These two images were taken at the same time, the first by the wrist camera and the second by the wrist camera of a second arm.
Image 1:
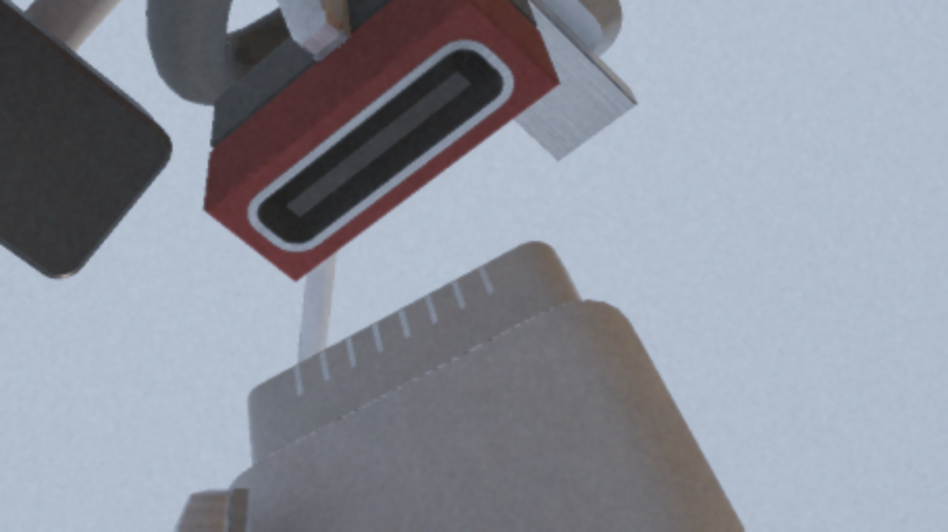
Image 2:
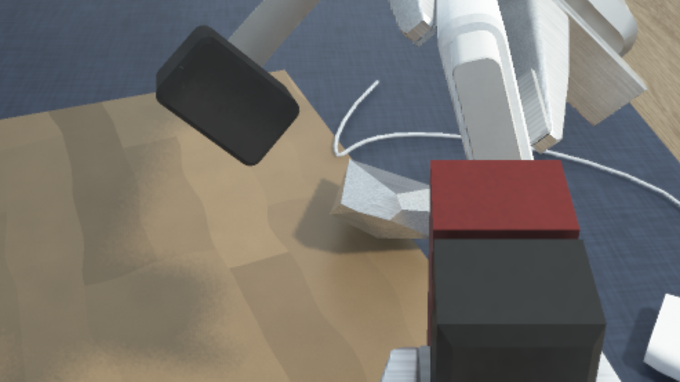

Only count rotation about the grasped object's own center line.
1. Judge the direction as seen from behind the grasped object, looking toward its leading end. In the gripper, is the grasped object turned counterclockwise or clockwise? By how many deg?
30.5° counterclockwise
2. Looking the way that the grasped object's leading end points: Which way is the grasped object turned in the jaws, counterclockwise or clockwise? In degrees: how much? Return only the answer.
30.5° counterclockwise
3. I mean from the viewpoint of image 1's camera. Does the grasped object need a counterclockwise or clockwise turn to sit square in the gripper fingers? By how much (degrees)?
30.5° clockwise
